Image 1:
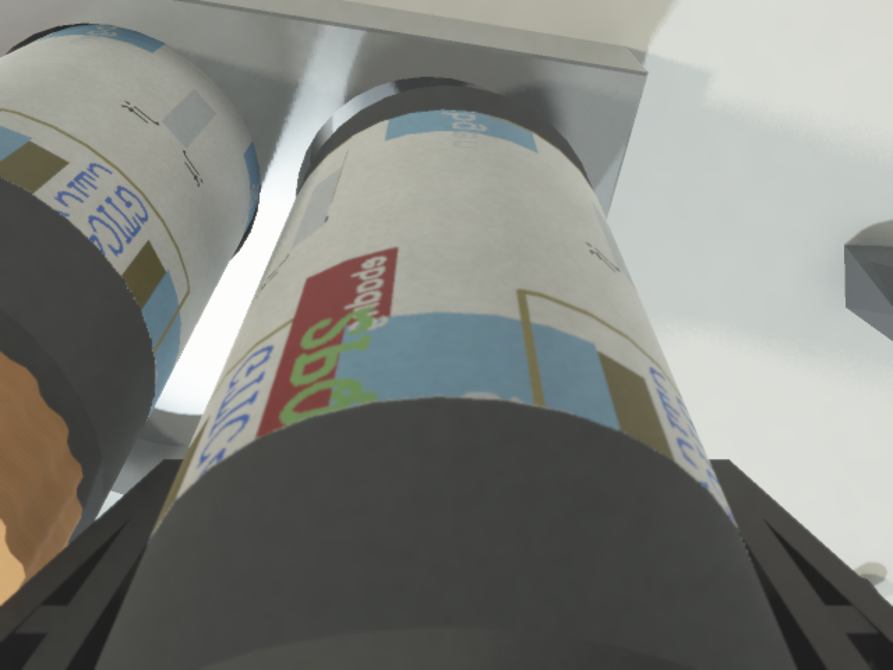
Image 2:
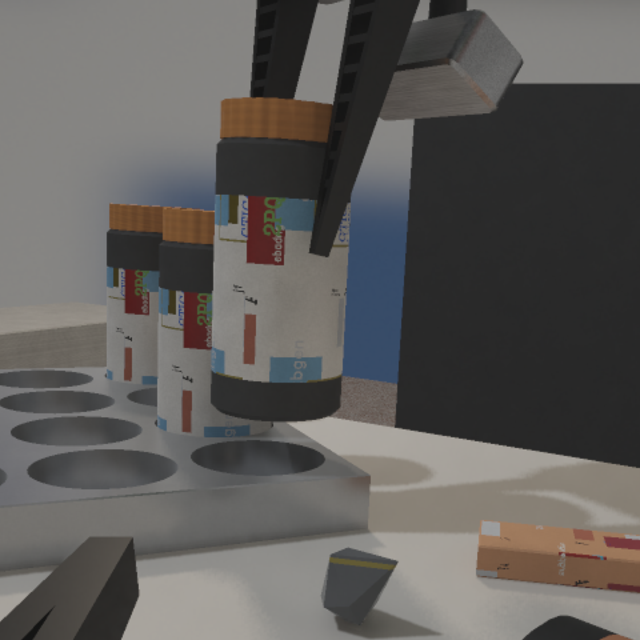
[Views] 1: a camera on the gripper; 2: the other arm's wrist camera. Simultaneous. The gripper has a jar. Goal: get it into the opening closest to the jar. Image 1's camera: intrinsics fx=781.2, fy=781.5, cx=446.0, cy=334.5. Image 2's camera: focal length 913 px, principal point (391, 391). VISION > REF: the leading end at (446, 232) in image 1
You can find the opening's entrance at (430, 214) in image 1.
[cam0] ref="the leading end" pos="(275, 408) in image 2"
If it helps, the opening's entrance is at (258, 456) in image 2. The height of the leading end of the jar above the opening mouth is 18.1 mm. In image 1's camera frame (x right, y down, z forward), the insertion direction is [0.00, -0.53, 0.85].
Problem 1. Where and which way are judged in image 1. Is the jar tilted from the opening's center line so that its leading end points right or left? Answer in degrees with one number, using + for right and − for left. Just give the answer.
0.0
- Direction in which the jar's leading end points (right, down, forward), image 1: [0.00, -0.53, 0.85]
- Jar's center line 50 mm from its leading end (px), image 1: (446, 440)
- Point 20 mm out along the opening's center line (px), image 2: (260, 402)
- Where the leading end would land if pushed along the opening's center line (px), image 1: (446, 189)
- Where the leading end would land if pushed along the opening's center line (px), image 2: (274, 457)
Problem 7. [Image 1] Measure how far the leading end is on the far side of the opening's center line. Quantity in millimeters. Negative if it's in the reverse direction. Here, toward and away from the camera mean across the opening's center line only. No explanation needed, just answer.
-4.8
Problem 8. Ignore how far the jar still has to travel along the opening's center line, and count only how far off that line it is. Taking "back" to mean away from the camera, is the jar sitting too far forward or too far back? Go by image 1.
too far forward
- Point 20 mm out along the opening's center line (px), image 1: (428, 265)
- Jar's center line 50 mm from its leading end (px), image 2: (281, 267)
